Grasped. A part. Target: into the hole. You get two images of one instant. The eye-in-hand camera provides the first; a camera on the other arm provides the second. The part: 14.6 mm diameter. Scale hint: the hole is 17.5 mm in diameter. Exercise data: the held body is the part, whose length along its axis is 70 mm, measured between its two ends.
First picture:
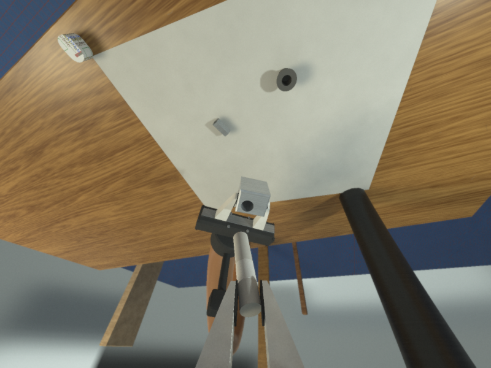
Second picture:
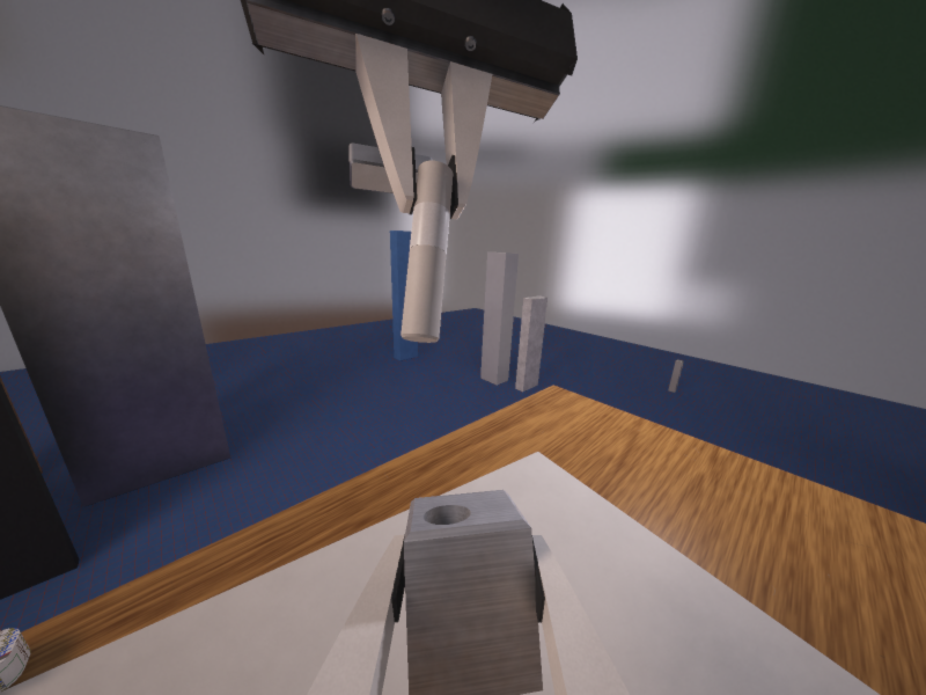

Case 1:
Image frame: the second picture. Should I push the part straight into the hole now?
Not yet. Swing the part's tail end 8 degrees left, pivoting on its tip. Shift the part 7.3 mm right. Then guide it straight in.
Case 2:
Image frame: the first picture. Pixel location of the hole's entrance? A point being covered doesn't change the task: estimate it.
[247, 206]
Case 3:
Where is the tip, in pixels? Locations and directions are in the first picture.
[240, 236]
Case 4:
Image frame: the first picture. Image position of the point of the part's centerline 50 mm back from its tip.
[246, 281]
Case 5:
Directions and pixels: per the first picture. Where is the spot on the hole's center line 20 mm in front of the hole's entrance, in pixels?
[247, 214]
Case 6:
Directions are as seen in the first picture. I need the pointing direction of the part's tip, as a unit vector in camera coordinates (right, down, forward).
[-0.14, -0.39, 0.91]
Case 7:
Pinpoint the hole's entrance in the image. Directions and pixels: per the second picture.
[447, 514]
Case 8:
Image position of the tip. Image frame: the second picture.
[419, 339]
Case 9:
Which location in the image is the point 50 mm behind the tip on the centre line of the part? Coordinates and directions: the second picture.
[431, 218]
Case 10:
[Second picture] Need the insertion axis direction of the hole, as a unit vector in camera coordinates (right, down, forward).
[0.06, 0.99, -0.10]
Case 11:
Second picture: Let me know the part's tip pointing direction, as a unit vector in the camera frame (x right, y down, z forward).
[-0.07, 0.99, -0.13]
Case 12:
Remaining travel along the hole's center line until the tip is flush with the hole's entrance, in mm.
65.0 mm
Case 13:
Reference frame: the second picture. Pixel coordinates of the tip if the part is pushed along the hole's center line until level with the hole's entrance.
[427, 516]
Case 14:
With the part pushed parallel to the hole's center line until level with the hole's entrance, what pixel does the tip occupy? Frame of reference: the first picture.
[242, 205]
